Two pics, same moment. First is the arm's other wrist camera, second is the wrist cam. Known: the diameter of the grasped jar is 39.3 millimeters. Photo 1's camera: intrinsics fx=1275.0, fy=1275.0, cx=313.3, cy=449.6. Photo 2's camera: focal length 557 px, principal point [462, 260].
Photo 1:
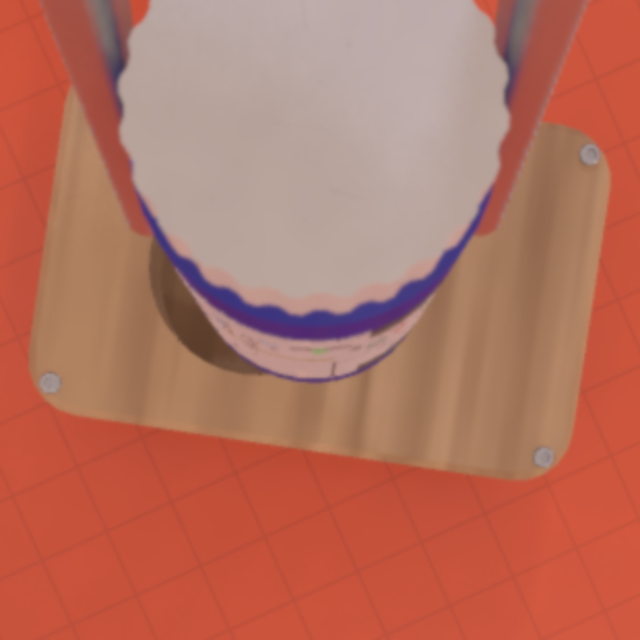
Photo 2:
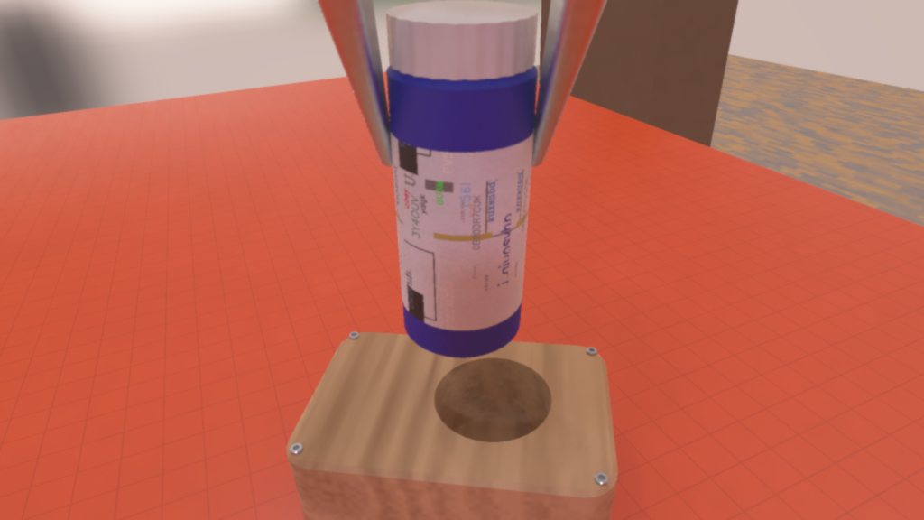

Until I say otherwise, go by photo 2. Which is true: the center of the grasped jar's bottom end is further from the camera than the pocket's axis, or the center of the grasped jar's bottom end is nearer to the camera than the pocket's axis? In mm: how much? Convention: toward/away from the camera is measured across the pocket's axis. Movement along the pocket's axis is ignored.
Further, 4.2 mm

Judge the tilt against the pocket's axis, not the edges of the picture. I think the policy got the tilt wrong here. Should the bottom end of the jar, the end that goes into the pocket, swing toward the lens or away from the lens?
toward

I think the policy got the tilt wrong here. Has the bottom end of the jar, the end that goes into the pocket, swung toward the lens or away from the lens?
away

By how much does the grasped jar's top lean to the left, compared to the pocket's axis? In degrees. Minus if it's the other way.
-2.1

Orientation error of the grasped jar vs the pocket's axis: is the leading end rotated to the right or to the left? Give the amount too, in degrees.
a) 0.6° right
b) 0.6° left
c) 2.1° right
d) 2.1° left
d
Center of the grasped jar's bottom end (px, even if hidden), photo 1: [313, 269]
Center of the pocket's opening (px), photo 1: [257, 267]
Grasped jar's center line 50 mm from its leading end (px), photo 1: [313, 208]
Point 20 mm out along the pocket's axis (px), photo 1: [256, 252]
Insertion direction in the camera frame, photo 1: [-0.04, -0.02, 1.00]
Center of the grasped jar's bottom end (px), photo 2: [461, 322]
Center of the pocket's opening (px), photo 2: [492, 396]
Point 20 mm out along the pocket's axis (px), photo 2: [491, 353]
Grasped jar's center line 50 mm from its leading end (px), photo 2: [461, 188]
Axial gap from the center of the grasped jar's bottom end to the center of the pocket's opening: 30.0 mm
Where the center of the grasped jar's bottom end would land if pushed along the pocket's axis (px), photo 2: [464, 388]
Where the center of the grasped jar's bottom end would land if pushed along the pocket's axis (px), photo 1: [308, 288]
